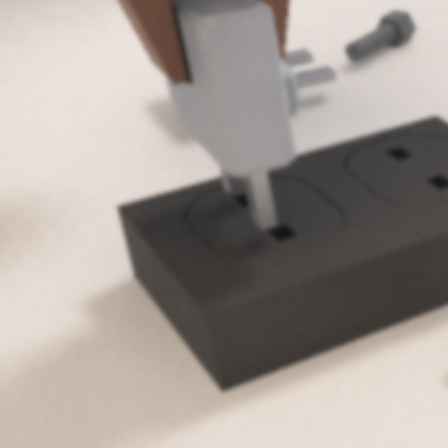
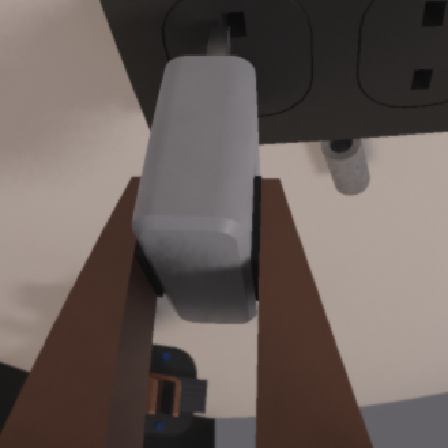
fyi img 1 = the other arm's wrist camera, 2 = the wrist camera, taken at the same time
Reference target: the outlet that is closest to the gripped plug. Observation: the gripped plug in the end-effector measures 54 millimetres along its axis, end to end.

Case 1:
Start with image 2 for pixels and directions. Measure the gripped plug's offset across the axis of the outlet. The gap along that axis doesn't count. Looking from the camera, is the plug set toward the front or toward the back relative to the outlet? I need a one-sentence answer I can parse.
It is set toward the back.

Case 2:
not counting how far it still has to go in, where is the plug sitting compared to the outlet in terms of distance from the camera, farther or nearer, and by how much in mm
farther, 0.9 mm

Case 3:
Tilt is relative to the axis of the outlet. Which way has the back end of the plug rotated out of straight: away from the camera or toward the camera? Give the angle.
Toward the camera, 2°

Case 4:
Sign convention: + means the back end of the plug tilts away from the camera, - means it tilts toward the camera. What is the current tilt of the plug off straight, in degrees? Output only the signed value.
-2

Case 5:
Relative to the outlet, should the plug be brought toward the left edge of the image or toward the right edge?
It should be brought toward the right edge.

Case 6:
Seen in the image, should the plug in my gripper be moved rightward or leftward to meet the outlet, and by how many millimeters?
Rightward, 3.5 mm

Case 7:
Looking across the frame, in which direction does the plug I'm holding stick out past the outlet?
To the left.

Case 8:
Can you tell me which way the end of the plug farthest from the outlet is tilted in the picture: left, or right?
Left

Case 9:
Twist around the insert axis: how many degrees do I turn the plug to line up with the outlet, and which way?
4°, counterclockwise
